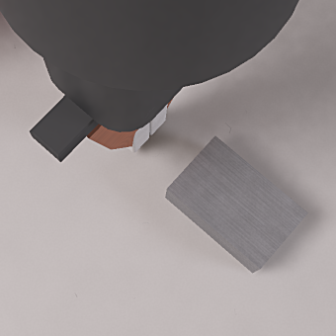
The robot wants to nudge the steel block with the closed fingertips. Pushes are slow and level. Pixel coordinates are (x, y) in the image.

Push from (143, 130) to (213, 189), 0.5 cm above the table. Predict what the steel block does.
It slides along with almost no turn.
